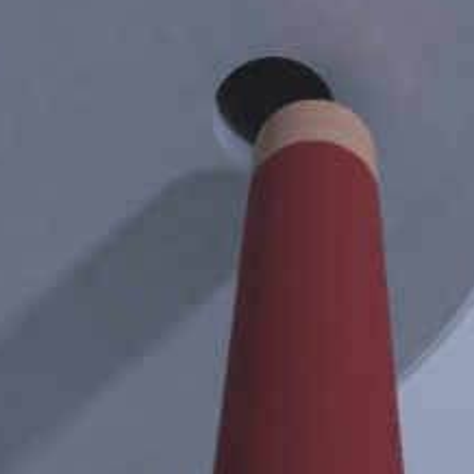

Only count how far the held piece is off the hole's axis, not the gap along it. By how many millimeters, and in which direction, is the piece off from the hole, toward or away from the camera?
1.2 mm away from the camera

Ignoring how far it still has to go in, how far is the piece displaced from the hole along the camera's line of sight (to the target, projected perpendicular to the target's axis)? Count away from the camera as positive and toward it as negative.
+1.2 mm

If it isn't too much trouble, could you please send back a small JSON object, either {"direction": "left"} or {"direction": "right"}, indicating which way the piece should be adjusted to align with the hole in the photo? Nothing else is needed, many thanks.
{"direction": "left"}

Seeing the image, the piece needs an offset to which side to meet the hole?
The left
